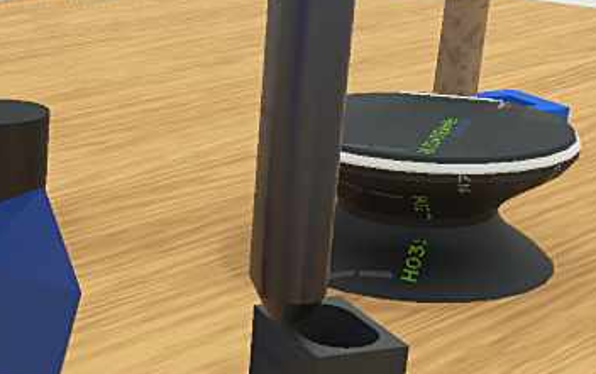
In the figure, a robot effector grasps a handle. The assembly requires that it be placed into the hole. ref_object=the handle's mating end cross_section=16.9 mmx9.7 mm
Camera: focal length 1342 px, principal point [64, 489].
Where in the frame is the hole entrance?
[328, 324]
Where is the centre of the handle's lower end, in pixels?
[284, 309]
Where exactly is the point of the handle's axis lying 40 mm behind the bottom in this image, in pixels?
[308, 25]
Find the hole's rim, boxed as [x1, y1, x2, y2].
[280, 303, 379, 347]
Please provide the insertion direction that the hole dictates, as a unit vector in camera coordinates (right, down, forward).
[0.00, 0.88, 0.48]
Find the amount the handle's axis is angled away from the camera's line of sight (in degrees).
69°
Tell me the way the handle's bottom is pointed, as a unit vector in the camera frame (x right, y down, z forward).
[0.00, 0.88, 0.48]
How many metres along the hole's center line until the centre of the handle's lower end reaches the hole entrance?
0.0018 m
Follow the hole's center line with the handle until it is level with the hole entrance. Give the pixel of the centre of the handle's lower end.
[283, 320]
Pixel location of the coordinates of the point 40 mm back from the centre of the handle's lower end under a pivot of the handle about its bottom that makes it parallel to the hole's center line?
[308, 25]
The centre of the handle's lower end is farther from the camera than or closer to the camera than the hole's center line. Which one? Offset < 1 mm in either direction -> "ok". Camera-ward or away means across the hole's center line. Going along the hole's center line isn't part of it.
ok
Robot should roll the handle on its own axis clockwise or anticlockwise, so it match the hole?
anticlockwise
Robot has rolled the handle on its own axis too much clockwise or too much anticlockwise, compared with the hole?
clockwise
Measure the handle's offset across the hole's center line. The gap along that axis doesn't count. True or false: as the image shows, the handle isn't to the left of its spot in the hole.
False
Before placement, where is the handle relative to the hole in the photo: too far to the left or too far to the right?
It's too far to the left.
